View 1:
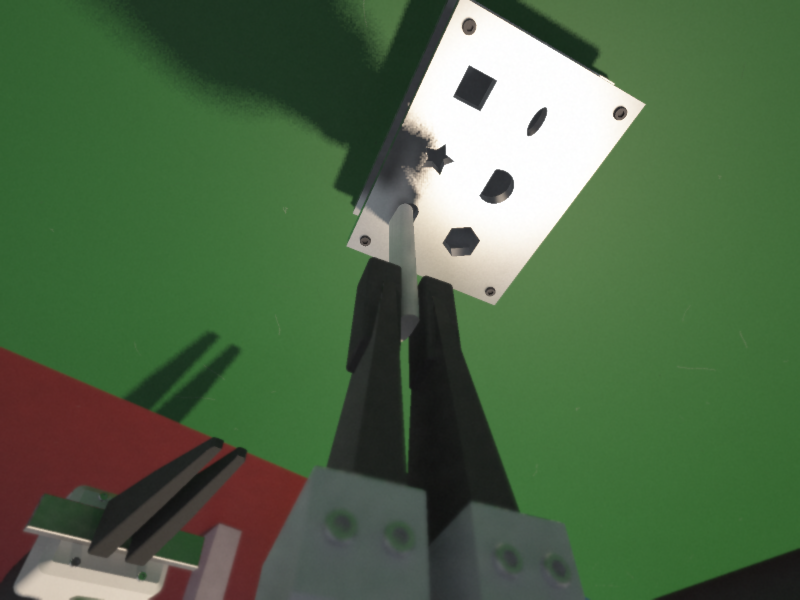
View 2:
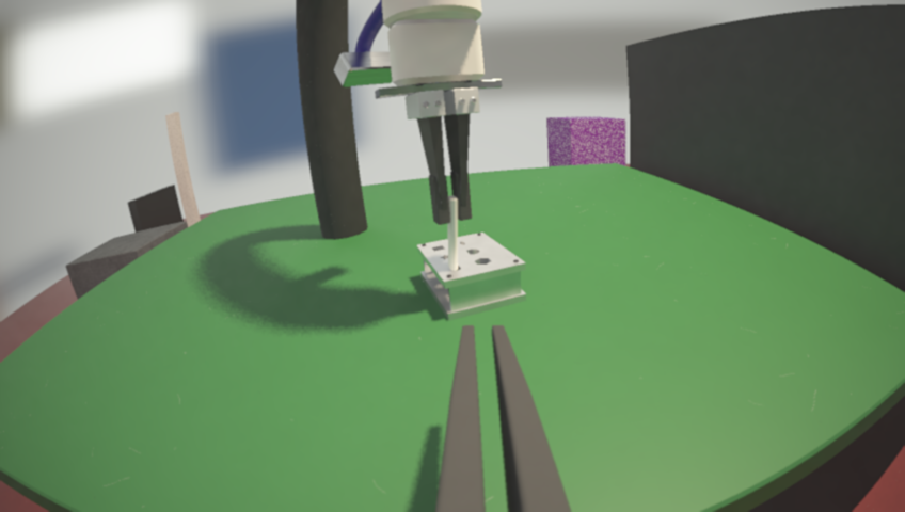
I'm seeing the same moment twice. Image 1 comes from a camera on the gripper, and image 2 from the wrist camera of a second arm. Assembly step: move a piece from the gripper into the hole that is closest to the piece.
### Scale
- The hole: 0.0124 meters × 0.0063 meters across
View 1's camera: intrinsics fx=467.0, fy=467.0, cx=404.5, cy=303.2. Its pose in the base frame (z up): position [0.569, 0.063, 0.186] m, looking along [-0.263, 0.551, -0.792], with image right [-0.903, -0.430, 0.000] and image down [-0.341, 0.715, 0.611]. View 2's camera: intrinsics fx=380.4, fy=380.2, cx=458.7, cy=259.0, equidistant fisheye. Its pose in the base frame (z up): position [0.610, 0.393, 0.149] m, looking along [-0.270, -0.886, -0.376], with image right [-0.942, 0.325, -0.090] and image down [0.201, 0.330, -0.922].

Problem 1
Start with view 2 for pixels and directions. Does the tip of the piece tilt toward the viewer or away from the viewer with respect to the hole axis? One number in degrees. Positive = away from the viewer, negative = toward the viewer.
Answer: 4
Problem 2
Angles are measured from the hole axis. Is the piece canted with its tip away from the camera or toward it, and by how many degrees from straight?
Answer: Tip away from the camera, 4°
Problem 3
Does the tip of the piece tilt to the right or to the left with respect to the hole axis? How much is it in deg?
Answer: Left, 5°
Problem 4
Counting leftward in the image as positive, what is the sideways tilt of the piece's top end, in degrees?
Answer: -5°
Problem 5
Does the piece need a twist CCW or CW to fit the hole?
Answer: It needs a 3° twist CCW.
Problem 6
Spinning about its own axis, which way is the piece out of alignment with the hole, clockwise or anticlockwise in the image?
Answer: It's out clockwise.
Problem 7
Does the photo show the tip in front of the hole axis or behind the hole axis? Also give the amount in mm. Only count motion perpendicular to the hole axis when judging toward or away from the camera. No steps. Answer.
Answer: In front, 0.6 mm
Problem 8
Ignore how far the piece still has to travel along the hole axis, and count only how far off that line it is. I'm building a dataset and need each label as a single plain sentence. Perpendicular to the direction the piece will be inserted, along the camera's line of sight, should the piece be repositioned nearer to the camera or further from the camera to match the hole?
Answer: It should be repositioned further from the camera.
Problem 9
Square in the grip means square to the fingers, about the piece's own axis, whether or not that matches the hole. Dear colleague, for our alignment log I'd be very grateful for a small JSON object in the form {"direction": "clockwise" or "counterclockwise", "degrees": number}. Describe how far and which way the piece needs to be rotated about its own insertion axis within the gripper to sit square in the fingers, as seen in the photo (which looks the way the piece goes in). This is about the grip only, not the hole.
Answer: {"direction": "counterclockwise", "degrees": 6}
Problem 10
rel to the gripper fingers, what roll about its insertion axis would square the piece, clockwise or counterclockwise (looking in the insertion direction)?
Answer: counterclockwise
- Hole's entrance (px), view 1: (406, 218)
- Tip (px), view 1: (400, 216)
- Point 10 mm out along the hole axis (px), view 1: (406, 231)
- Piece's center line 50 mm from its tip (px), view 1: (403, 315)
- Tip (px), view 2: (452, 267)
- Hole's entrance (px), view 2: (455, 267)
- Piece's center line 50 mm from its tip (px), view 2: (452, 204)
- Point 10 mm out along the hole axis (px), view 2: (454, 255)
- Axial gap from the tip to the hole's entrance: 0.7 mm
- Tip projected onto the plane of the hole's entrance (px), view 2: (453, 267)
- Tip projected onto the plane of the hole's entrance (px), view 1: (400, 216)
